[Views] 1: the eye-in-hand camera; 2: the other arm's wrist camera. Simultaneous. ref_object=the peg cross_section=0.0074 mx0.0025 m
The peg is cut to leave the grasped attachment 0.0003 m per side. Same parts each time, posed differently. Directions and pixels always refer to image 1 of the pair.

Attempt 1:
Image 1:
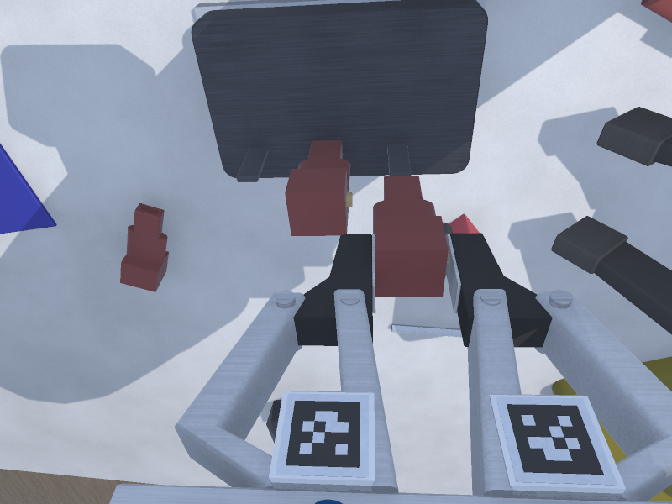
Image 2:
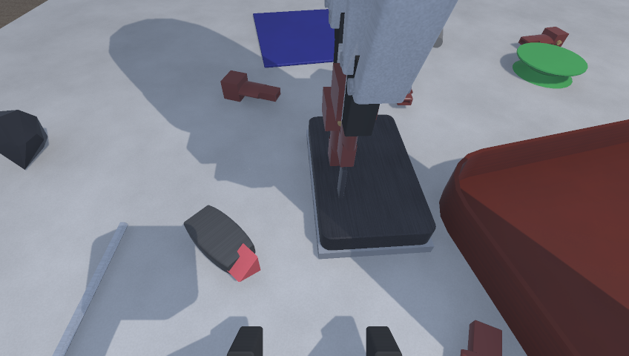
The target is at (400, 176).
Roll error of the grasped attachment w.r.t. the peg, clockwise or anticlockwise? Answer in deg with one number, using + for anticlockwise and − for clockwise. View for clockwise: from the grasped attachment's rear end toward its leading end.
0
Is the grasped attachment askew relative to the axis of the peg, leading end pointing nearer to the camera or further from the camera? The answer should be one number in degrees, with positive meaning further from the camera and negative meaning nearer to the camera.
0
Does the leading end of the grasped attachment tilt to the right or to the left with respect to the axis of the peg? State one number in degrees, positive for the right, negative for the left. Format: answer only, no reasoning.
0
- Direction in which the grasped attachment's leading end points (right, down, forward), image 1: [0.06, -0.63, 0.77]

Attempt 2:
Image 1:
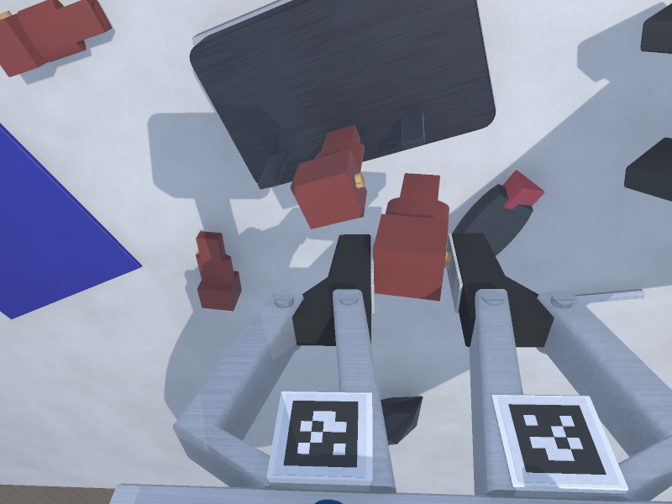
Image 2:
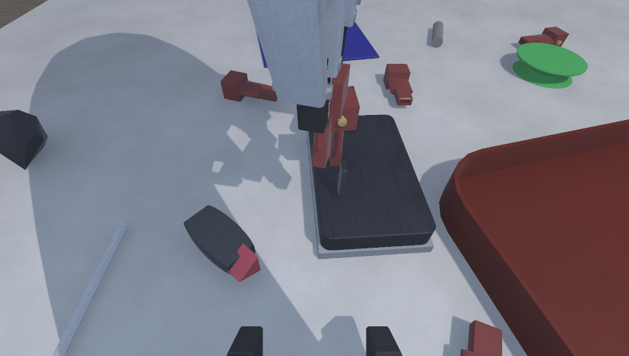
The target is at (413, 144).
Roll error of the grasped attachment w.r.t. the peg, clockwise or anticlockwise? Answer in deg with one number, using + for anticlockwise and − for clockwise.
-18
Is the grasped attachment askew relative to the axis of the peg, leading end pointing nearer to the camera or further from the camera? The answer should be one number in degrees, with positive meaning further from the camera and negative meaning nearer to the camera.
0
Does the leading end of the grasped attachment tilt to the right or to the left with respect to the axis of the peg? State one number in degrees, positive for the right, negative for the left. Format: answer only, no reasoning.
6
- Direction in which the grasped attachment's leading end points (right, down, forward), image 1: [0.22, -0.64, 0.73]

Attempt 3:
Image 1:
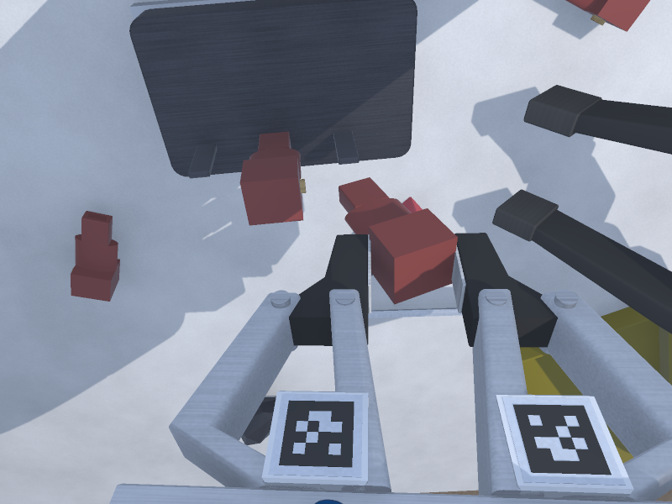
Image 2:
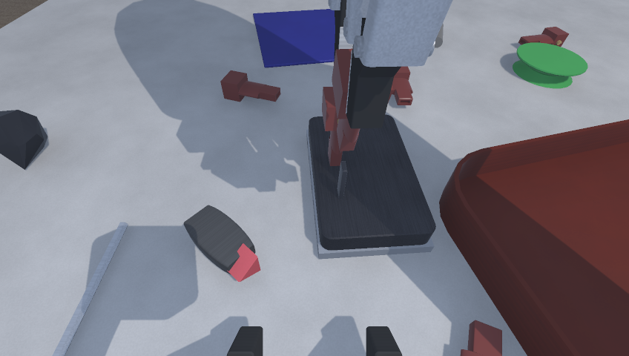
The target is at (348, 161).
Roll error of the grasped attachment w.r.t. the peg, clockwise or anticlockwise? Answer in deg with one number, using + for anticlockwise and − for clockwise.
1
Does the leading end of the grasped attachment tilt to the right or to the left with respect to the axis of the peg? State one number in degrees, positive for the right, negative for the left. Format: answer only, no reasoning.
-17
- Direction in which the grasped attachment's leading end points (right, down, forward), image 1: [-0.38, -0.57, 0.73]

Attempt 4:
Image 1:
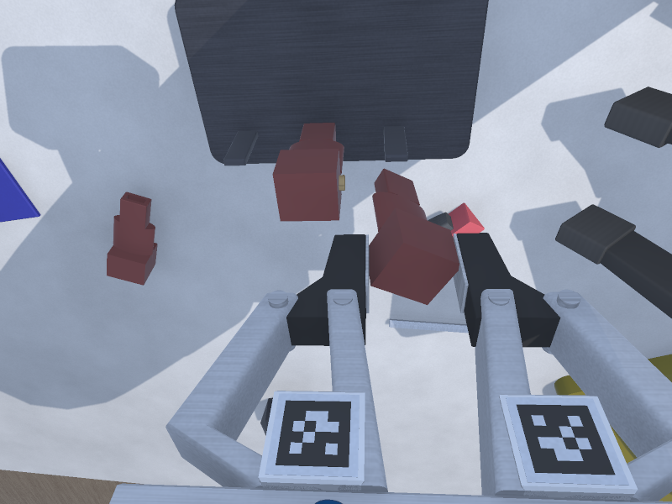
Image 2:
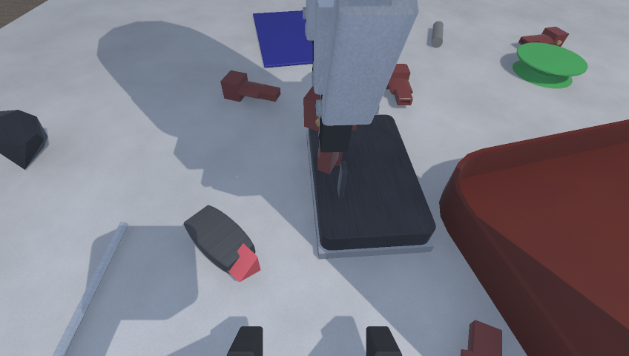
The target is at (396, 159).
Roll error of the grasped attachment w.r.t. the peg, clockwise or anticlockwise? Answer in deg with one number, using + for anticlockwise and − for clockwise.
-30
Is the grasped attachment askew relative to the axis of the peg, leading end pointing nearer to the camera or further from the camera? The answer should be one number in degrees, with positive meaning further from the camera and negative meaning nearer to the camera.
-2
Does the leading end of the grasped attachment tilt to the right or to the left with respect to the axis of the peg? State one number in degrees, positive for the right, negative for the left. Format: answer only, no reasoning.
-5
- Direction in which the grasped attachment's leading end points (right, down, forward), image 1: [-0.04, -0.65, 0.76]

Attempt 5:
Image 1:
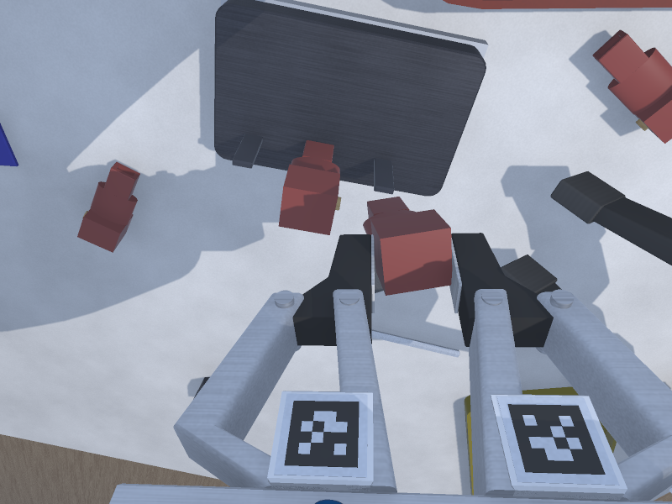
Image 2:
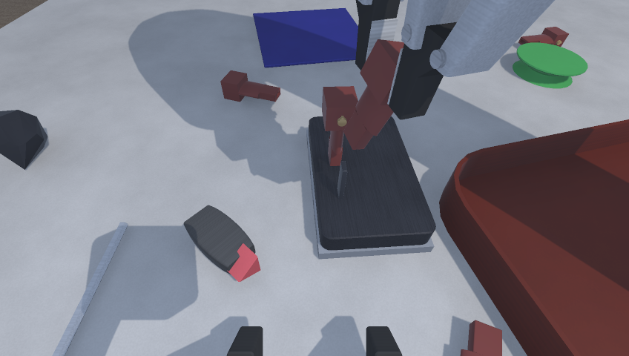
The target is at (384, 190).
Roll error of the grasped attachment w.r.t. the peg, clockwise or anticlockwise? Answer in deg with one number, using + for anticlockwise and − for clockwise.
17
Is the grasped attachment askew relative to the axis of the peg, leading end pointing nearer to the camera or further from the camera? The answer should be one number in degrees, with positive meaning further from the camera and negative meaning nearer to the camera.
15
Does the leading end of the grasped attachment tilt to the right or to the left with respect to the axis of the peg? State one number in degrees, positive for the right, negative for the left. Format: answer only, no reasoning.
-10
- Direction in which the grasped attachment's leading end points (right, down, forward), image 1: [-0.09, -0.40, 0.91]
